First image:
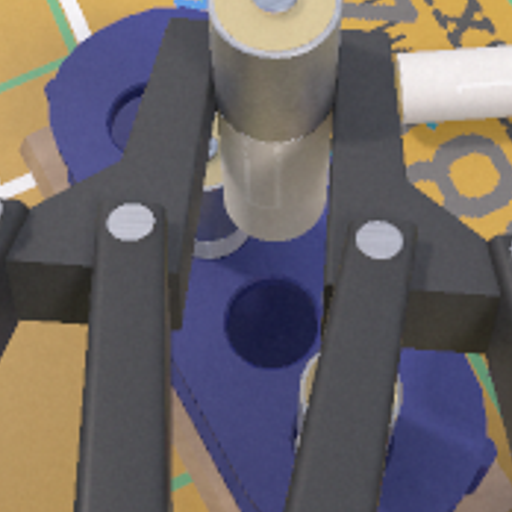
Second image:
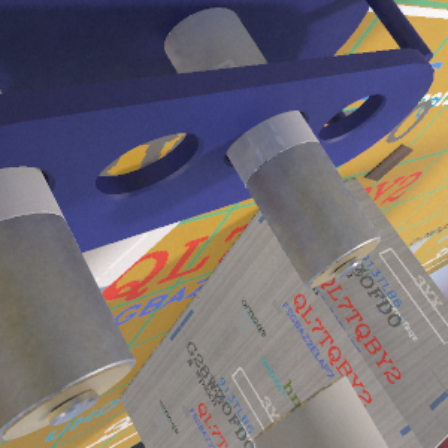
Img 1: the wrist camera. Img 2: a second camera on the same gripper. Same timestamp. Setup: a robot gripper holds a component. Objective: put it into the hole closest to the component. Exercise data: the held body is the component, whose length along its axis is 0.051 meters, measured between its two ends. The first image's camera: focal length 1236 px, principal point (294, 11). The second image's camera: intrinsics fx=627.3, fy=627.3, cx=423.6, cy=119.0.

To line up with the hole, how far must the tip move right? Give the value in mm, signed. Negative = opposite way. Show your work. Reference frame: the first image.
Tip at (275, 194), hole at (272, 321)
Gap along the axis ≈ 39.5 mm
Pushed straight in, it lands at (274, 294)
Its miss has a component of 2.4 px right
Scale that way ≈ 6.06 px/mm
Offset = 2.4 / 6.06 = 0.4 mm
Answer: -0.4
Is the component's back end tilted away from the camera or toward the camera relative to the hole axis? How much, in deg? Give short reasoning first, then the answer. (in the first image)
If it were straight, the component would be seen about 25° from end-on
It's seen about 24° from end-on
Its back end leans 25 - 24 = 1° toward the camera, so its tip points away from the camera
Answer: toward, 1 degree
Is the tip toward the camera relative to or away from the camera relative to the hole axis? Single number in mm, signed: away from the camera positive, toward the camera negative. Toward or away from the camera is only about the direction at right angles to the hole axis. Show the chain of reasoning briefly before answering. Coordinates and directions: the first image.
The first image: tip at (275, 194), hole at (272, 321)
The second image: tip at (299, 404), hole at (151, 167)
Let g be the gap along the axis, d the offset away from the first image's camera, and s the offset to the right in the first image
s ≈ 0.4 mm
In the first image it looks 17.2 mm out along the axis: 0.33 g + 0.95 d = 17.2
In the second image it looks 37.8 mm out along the axis: 0.92 g + 0.35 d + 0.19 s = 37.8
Solving: g = 39.3 mm, d = 4.4 mm
Answer: 4.4
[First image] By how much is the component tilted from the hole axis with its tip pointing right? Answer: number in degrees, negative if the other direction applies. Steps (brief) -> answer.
Tip at (275, 194)
30 mm back along its center line: (275, 89)
If it were straight, that would be at (275, 87)
The difference has a component of 0.4 px left
At about 8.41 px/mm, that's 0.4 / 8.41 = 0.0 mm
Its back end leans asin(0.0 / 30) = 0° that way
Answer: 0
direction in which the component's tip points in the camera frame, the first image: [-0.01, 0.54, 0.84]
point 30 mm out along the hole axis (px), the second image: (252, 348)
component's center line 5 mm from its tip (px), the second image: (318, 438)
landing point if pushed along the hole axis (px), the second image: (168, 171)
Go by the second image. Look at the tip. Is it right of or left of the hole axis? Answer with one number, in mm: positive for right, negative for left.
1.8
